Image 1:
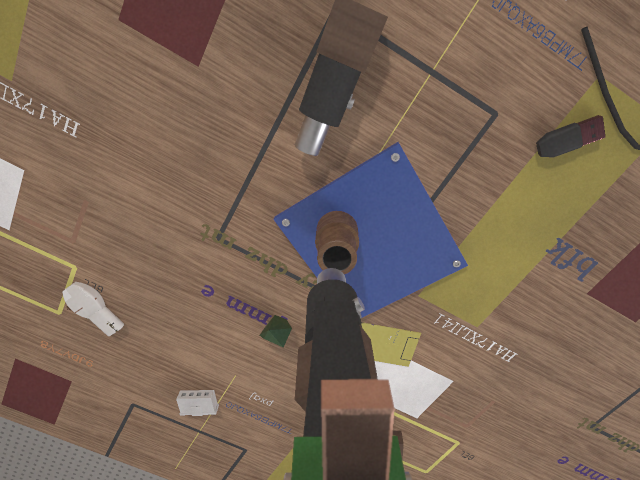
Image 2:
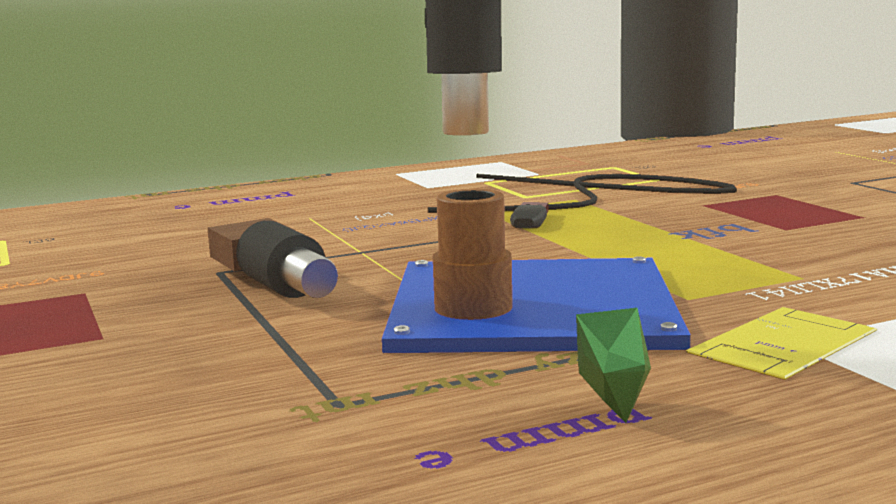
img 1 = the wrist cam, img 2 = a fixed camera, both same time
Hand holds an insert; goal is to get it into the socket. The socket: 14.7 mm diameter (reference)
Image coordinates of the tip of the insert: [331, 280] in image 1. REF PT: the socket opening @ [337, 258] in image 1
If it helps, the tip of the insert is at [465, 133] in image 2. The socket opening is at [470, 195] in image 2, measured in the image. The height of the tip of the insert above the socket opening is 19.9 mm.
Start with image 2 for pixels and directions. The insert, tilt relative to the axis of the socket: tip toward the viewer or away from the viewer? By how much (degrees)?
Toward, 2 degrees
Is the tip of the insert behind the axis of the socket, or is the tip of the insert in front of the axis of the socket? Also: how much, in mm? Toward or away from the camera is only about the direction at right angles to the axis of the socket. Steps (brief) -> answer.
Image 2: tip at [465, 133], socket at [470, 195]
Image 1: tip at [331, 280], socket at [337, 258]
Let g be the gap along the axis, d the offset away from image 2's camera, and s the offset to the right in image 2
s ≈ -0.8 mm
In image 2 it looks 18.9 mm out along the axis: 0.98 g + 0.2 d = 18.9
In image 1 it looks -2.7 mm across the axis (right is positive): 0.82 d + 0.57 s = -2.7
Solving: g = 19.8 mm, d = -2.7 mm
=> In front, 2.7 mm
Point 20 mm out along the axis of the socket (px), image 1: [337, 278]
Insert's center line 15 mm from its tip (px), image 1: [332, 297]
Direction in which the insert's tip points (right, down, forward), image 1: [0.00, -0.42, 0.91]
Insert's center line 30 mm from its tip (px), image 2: [463, 32]
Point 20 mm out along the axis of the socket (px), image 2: [468, 131]
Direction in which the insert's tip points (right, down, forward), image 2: [0.02, 0.98, 0.22]
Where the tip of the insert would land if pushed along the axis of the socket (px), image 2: [467, 197]
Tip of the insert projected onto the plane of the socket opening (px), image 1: [331, 260]
